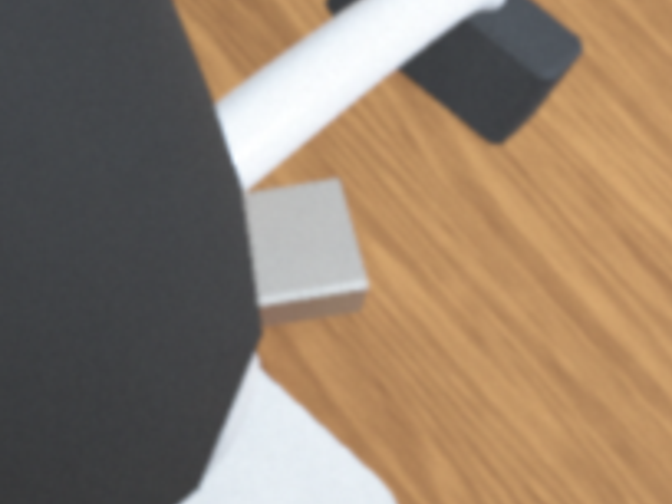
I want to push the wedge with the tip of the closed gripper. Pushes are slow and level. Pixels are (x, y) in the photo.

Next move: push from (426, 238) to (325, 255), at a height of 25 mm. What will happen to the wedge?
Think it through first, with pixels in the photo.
In the photo, it goes mostly left.
The center of mass is at (283, 266). Projected to the push's height, it's at (282, 260).
The push's line passes through the center of mass.
Pushing left, through the center of mass, slides it with almost no turn.
Answer: It slides along with almost no turn.
